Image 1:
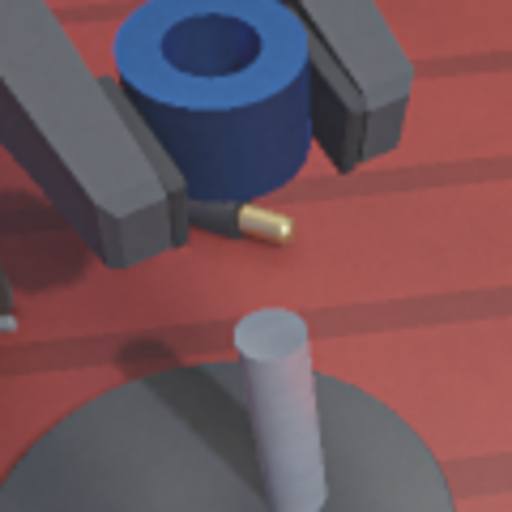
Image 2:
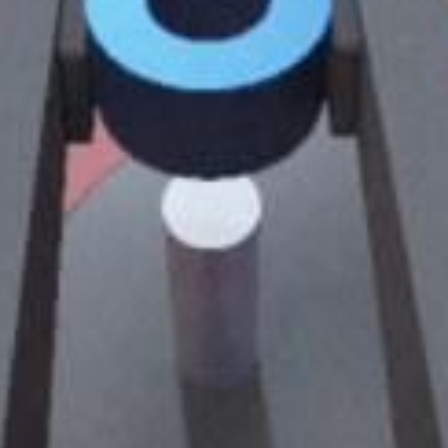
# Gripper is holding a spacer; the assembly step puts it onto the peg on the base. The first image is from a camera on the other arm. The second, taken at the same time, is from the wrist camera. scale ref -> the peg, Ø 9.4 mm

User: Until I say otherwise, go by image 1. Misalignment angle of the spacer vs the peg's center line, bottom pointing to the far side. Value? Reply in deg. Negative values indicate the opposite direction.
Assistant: 6

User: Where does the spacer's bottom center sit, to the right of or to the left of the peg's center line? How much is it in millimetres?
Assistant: Left, 1.6 mm

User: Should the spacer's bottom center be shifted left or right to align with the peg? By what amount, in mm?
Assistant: Right, 1.6 mm

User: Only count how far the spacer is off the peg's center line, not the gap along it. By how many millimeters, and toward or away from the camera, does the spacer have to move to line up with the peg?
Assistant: 3.2 mm toward the camera.

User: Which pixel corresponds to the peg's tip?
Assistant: (270, 334)

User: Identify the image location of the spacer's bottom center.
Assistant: (224, 143)

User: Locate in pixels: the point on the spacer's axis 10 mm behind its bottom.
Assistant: (213, 57)

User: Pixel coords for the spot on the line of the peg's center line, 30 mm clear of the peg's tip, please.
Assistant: (235, 116)

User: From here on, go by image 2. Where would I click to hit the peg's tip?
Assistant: (211, 205)

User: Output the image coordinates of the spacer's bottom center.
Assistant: (210, 91)

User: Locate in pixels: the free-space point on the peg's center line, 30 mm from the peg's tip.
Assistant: (206, 21)

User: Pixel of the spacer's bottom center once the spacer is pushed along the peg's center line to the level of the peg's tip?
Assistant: (214, 237)

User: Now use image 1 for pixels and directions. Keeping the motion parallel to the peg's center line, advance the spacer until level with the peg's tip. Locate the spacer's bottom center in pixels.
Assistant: (255, 319)

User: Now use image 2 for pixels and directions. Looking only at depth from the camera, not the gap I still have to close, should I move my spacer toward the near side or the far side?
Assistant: Toward the far side.

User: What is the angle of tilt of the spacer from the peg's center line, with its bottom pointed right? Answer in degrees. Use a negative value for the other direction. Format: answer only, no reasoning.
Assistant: 0

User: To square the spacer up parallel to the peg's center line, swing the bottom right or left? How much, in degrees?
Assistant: 0°
